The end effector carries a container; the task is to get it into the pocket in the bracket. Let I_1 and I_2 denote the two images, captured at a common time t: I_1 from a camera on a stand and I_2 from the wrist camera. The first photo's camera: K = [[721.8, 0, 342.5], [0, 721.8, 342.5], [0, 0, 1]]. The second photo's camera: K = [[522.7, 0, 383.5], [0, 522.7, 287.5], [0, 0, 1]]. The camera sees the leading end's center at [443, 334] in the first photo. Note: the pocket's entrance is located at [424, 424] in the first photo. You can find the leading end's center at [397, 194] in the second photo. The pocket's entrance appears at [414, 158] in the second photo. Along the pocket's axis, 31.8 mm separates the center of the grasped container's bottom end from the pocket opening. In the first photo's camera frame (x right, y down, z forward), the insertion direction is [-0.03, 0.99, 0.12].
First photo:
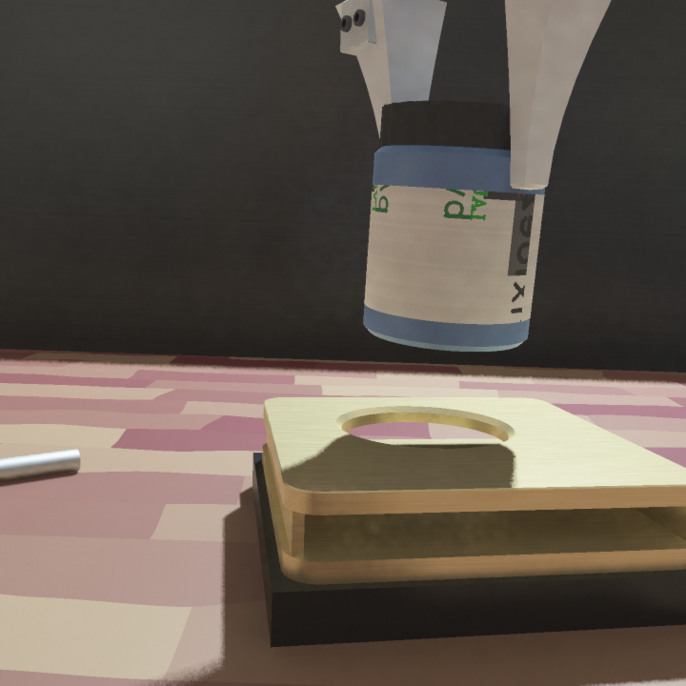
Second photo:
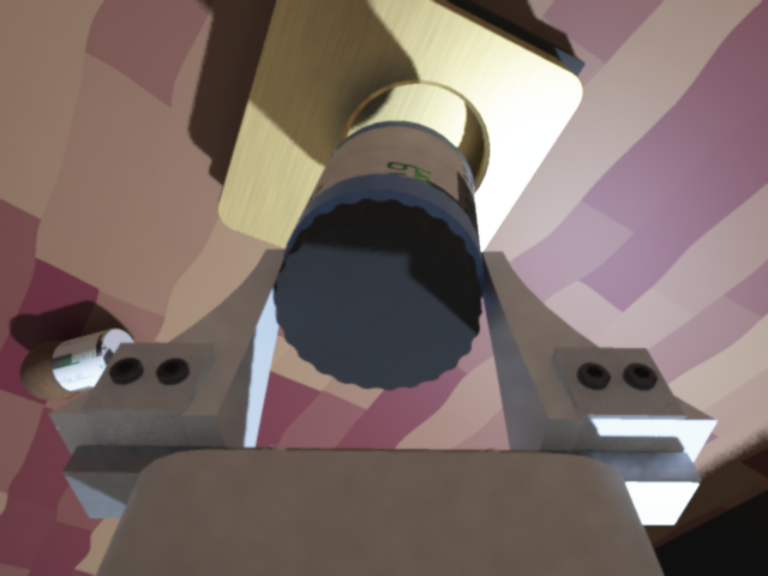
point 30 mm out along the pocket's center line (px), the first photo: [428, 337]
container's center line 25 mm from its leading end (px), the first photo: [450, 257]
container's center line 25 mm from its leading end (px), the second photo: [391, 228]
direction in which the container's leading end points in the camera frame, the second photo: [0.10, -0.56, 0.82]
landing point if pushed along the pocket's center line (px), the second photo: [396, 159]
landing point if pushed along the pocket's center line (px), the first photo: [439, 429]

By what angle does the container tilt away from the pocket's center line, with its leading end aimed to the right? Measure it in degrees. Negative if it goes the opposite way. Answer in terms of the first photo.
-2

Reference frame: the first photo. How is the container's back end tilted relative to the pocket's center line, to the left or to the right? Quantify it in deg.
2 degrees right

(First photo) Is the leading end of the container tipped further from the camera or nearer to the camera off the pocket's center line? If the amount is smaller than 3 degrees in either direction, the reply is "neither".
further

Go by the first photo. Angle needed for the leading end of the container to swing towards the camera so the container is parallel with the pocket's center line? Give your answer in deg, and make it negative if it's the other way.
5

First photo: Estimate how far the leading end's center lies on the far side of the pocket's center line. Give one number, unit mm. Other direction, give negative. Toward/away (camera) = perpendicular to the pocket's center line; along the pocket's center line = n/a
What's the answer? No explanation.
-5.4

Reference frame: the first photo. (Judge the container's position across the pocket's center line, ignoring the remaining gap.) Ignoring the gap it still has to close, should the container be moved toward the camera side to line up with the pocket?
No

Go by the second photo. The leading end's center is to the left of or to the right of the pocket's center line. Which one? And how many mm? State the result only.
7.3 mm left

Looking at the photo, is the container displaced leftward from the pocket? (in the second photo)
Yes
